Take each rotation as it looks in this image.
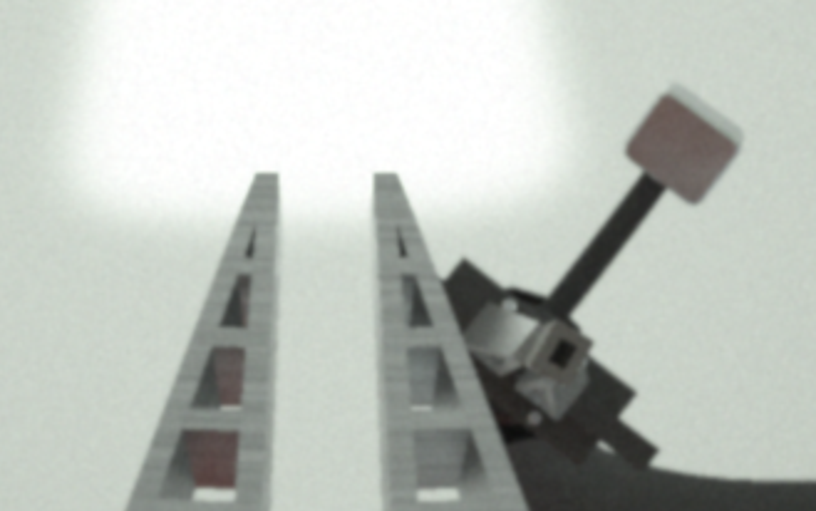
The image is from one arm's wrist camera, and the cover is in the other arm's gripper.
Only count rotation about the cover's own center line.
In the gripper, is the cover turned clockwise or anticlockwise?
Anticlockwise
